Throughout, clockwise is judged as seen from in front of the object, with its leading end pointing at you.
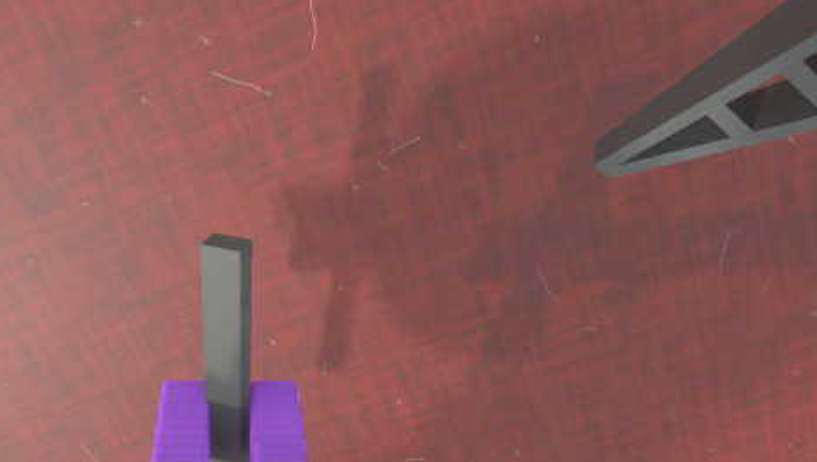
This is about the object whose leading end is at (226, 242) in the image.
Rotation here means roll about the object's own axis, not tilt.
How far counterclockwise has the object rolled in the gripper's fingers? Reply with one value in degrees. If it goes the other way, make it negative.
-24.4

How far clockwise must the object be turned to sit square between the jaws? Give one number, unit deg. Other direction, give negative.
-24.4
